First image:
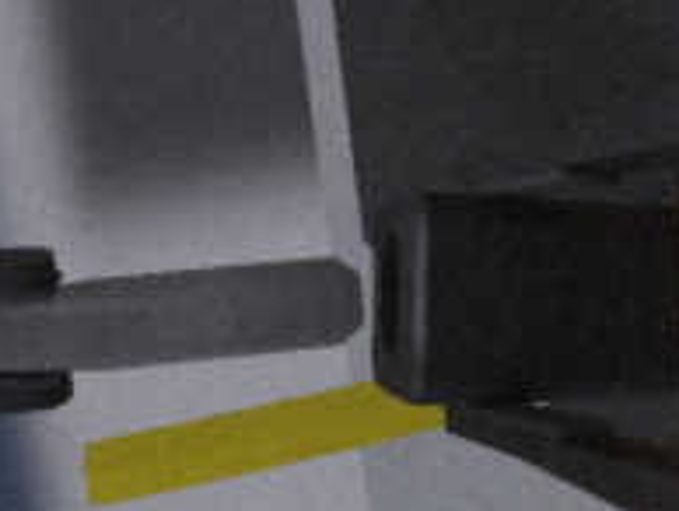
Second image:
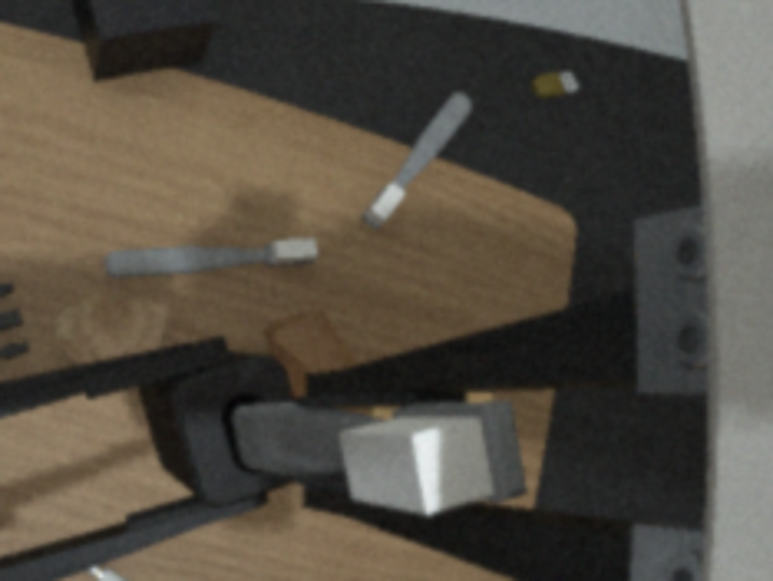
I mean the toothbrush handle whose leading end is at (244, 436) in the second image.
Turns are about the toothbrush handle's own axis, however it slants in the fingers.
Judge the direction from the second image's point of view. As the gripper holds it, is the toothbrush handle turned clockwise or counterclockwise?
Counterclockwise
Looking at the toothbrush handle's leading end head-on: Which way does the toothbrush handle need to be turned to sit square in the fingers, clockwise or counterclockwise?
Counterclockwise
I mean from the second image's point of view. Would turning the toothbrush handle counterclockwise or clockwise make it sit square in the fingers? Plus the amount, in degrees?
14° clockwise
